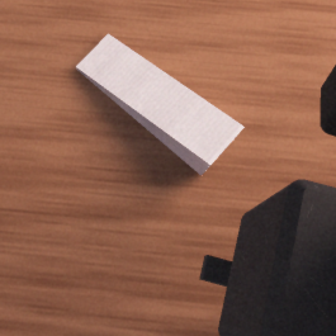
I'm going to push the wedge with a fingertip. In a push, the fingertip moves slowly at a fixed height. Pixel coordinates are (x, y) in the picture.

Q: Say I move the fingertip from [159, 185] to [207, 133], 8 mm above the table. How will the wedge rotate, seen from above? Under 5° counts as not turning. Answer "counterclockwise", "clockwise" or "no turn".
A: counterclockwise
